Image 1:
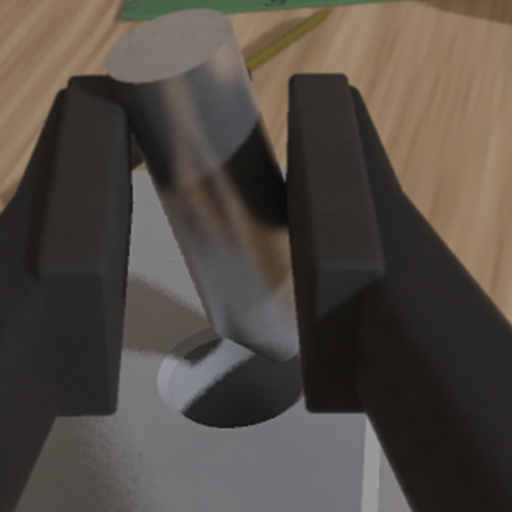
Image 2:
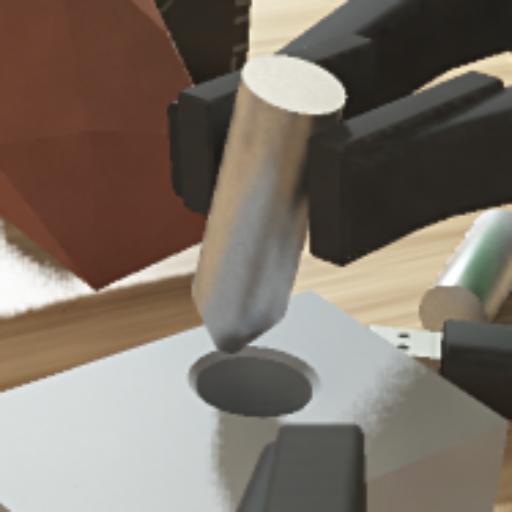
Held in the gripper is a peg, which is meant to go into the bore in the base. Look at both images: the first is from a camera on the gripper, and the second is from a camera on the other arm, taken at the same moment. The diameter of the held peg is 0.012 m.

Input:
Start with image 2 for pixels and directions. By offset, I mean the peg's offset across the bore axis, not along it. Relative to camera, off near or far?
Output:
Far
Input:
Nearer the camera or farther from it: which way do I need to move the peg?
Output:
Nearer the camera.
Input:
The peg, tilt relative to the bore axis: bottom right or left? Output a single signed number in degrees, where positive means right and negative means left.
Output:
-8.7
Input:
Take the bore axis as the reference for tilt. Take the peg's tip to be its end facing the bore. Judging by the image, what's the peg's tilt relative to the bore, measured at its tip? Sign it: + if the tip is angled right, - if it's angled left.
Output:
-8.7°
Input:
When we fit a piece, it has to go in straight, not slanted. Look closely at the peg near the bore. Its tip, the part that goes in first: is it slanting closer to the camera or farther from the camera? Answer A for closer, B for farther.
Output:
B
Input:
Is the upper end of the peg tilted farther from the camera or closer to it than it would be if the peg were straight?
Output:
closer
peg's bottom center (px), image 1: (282, 350)
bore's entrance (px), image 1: (235, 372)
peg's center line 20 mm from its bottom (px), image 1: (226, 201)
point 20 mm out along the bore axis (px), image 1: (213, 219)
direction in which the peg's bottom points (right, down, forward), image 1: [0.29, 0.78, 0.55]
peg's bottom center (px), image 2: (227, 344)
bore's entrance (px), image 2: (254, 380)
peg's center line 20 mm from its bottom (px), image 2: (260, 214)
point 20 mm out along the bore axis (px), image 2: (264, 239)
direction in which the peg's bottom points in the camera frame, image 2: [-0.30, 0.70, 0.65]
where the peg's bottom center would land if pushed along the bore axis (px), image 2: (226, 362)
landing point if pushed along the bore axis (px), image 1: (284, 370)
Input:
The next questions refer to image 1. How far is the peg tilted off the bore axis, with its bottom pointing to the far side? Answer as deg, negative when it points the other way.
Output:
+0.8
